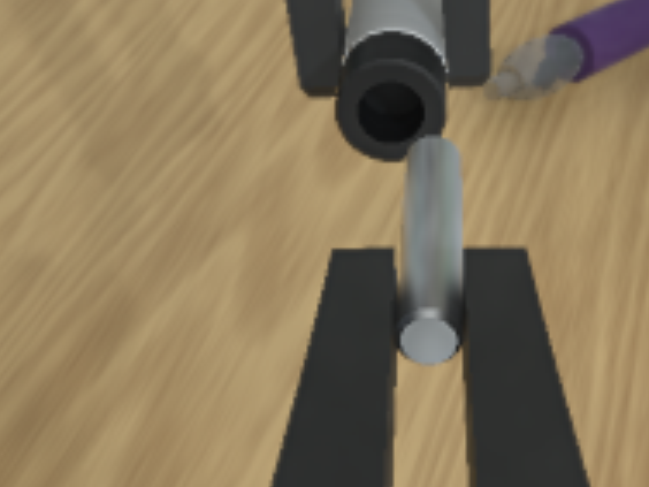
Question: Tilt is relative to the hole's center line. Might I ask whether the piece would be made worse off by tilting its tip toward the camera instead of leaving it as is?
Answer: Yes
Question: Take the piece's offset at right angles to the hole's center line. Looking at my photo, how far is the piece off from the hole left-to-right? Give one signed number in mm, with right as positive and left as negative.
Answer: +4.2 mm
